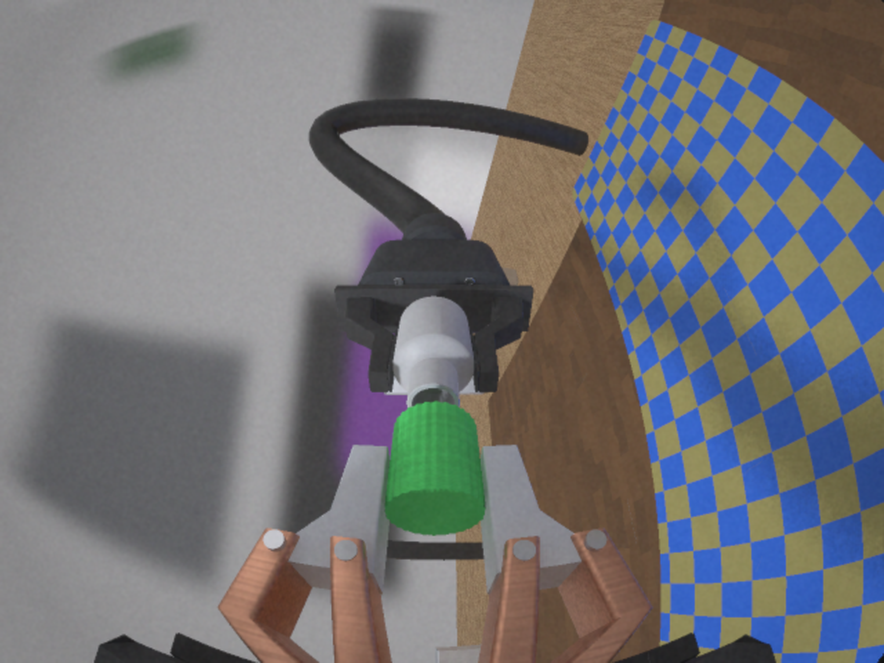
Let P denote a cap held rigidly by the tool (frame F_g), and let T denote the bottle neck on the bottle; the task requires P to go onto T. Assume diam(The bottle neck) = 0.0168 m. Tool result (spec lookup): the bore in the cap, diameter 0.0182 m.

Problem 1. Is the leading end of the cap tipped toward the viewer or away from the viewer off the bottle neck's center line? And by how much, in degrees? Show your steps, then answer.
If it were straight, the cap would be seen about 47° from end-on
It's seen about 47° from end-on
Its tail end leans 47 - 47 = 0°
=> 0 degrees
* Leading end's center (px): (435, 431)
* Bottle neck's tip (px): (433, 404)
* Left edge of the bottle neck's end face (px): (406, 404)
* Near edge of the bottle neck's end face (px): (433, 384)
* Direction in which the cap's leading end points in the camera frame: [0.00, -0.50, 0.86]
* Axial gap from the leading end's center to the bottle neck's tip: 12.0 mm
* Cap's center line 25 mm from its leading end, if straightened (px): (435, 505)
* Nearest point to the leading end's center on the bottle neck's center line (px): (433, 432)
